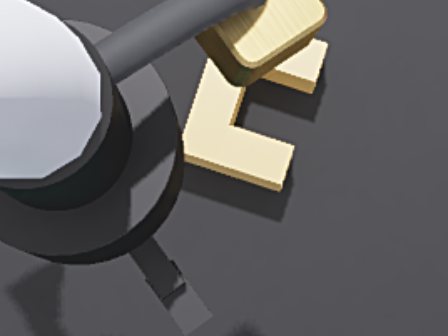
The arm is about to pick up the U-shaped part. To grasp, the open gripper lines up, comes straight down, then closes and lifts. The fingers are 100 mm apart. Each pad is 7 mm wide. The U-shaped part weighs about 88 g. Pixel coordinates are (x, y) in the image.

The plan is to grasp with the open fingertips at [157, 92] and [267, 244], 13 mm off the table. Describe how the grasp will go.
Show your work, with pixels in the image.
Way in: clear.
The fingers overlap it by 19 mm from their tips.
They meet a corner or a slope.
That's too steep for friction to hold.
Answer: It slips out as the fingers close.
